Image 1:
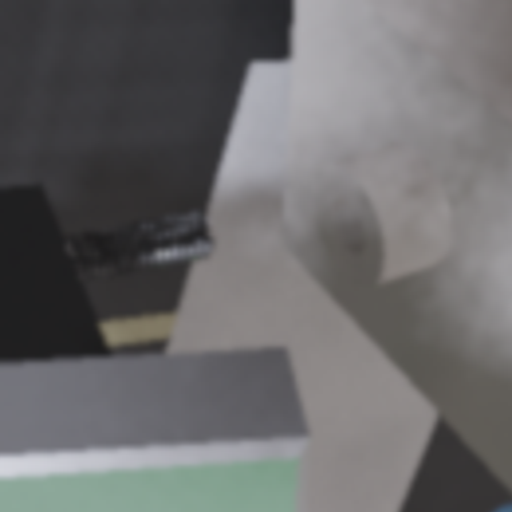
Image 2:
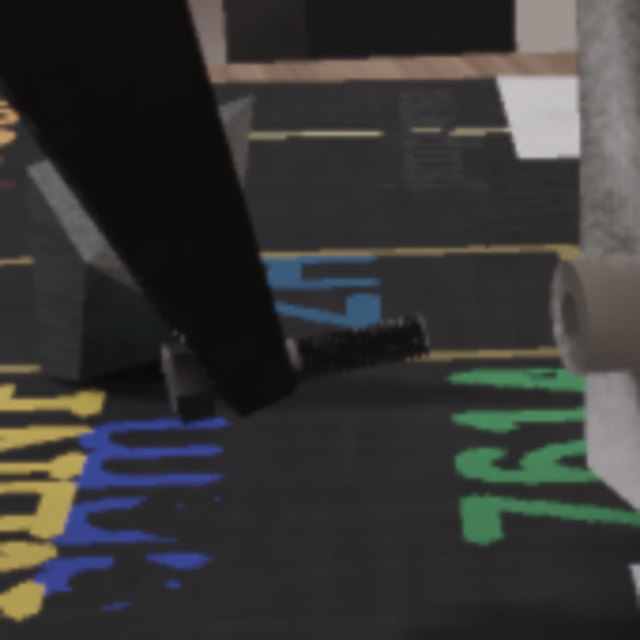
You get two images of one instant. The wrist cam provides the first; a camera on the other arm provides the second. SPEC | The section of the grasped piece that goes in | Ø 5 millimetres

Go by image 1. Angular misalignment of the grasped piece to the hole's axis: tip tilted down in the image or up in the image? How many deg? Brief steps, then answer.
Tip at (205, 234)
10 mm back along its center line: (108, 252)
If it were straight, that would be at (113, 264)
The difference has a component of 13.6 px up in the image
At about 10.43 px/mm, that's 13.6 / 10.43 = 1.3 mm
Its back end leans asin(1.3 / 10) = 7° that way, so its tip points down in the image
Final answer: down, 7°

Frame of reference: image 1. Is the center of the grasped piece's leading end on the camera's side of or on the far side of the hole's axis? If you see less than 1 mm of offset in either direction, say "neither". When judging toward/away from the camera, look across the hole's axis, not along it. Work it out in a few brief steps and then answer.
Image 1: tip at (205, 234), hole at (347, 225)
Image 2: tip at (423, 334), hole at (570, 318)
Let g be the gap along the axis, d the offset away from image 1's camera, and s the offset downward in image 1
s ≈ -3.8 mm
In image 1 it looks 13.1 mm out along the axis: 0.89 g + 0.46 d + 0.01 s = 13.1
In image 2 it looks 0.3 mm across the axis (down is positive): 0.87 d - 0.49 s = 0.3
Solving: g = 15.7 mm, d = -1.8 mm
Final answer: camera's side
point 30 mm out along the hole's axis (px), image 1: (79, 317)
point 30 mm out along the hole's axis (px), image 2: (303, 344)
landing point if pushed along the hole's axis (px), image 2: (559, 321)
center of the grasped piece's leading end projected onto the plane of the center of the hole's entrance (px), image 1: (343, 187)
